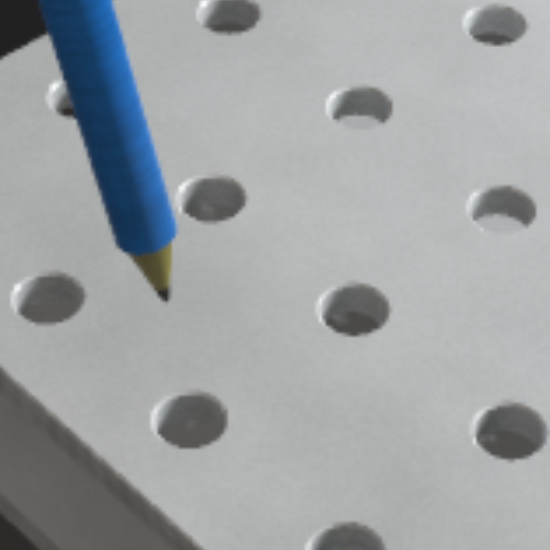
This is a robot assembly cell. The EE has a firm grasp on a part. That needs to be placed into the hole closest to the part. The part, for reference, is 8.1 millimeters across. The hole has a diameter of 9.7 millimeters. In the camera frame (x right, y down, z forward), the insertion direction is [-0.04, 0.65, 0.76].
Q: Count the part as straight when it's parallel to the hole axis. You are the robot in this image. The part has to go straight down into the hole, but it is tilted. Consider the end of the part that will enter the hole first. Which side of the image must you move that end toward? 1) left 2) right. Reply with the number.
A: 1
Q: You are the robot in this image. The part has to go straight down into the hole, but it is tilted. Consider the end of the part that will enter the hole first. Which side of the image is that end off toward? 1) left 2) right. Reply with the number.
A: 2
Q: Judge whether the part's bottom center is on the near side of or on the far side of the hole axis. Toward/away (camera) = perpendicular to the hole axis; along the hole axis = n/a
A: Far side
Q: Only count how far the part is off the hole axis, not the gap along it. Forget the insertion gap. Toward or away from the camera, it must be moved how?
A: Toward the camera
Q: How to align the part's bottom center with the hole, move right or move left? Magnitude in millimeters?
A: Right, 2.3 mm
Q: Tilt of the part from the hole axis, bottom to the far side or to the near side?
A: Near side
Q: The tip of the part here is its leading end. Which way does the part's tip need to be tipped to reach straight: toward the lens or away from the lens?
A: Away from the lens, by 5°.
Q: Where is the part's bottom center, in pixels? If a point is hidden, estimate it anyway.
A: (166, 300)
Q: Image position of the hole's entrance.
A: (189, 419)
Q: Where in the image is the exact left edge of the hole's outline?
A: (154, 421)
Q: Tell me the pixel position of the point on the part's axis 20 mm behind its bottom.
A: (130, 181)
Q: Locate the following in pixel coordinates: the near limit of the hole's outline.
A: (191, 446)
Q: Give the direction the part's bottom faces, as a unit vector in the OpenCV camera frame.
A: [0.15, 0.70, 0.70]
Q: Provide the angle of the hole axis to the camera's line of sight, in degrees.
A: 40 degrees
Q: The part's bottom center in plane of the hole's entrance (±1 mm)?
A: No
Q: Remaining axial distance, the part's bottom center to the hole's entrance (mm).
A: 20.5 mm
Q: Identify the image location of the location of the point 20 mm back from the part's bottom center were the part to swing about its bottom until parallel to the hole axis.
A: (159, 188)
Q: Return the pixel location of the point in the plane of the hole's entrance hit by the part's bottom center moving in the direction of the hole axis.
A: (172, 402)
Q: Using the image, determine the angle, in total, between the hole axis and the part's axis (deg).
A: 12 degrees
